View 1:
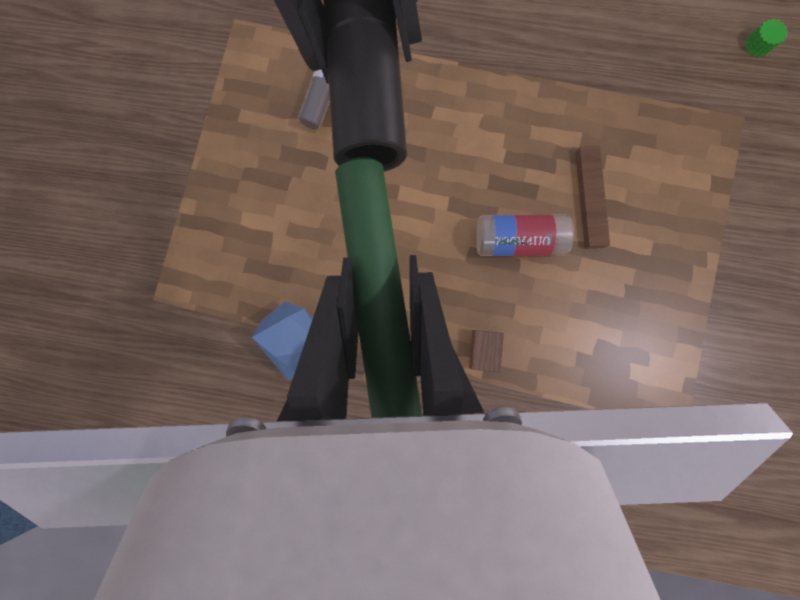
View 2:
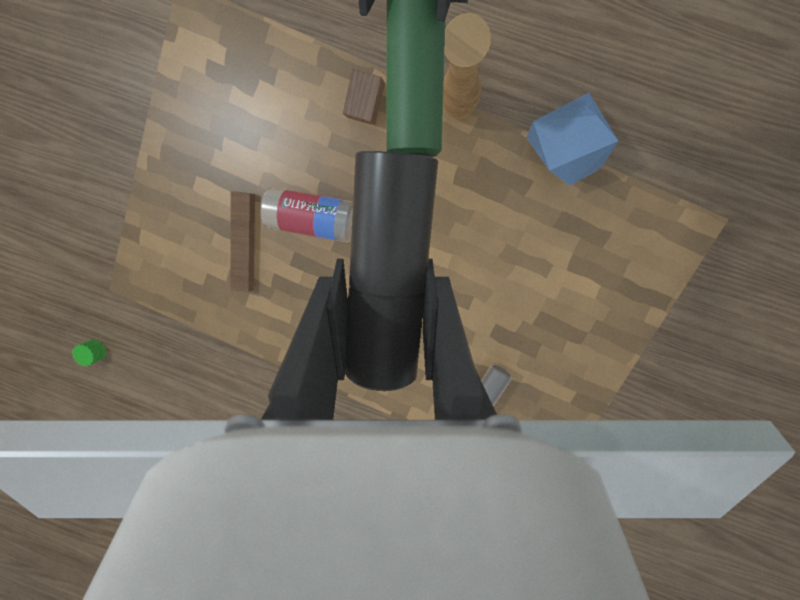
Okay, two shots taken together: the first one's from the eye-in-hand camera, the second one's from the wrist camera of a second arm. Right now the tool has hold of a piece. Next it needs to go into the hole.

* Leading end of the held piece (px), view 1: (358, 166)
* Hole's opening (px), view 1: (370, 158)
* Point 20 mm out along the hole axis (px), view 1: (376, 238)
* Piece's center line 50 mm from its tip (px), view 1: (389, 365)
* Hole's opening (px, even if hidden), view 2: (397, 156)
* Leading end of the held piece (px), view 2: (414, 155)
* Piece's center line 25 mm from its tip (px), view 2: (415, 27)
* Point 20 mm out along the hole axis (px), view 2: (405, 52)
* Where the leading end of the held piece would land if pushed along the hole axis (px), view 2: (413, 158)
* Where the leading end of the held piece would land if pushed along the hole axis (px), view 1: (358, 164)

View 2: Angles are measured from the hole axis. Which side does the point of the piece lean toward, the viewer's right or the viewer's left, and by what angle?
The viewer's right, 4°

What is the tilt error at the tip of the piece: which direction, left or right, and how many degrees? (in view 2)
Right, 4°

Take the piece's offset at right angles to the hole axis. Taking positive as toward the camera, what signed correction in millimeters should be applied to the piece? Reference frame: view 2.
+2 mm

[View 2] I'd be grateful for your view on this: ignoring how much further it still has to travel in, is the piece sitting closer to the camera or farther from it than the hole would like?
farther

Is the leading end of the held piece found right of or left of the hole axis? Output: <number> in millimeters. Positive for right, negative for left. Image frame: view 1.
-3
